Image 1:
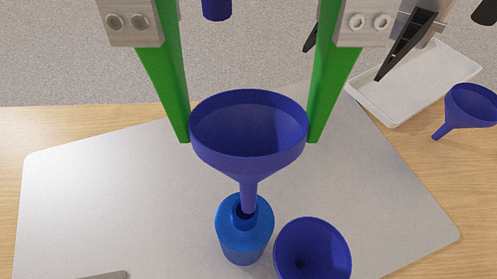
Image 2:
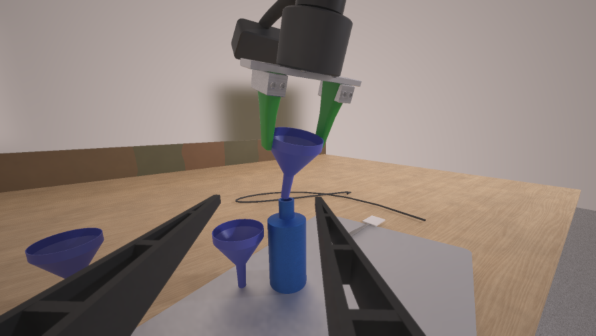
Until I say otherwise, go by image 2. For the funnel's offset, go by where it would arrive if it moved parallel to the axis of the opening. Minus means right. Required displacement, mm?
-1.6 mm

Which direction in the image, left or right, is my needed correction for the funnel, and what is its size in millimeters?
Right, 1.6 mm

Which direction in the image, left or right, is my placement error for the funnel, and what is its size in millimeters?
Left, 1.6 mm

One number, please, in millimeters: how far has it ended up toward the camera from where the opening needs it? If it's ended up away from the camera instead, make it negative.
+1.4 mm

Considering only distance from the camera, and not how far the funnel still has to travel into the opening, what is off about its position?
It is too close to the camera

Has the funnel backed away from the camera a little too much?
No

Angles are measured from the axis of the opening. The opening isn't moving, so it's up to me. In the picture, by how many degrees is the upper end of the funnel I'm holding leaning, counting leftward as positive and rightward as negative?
-10°

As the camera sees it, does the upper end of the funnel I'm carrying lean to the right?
Yes

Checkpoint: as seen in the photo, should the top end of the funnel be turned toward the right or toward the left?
left

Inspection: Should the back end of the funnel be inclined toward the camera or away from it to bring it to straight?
The back end should be inclined 15° away from the camera.

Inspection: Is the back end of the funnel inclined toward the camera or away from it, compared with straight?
The back end is inclined 15° toward the camera.

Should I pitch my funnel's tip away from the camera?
No.
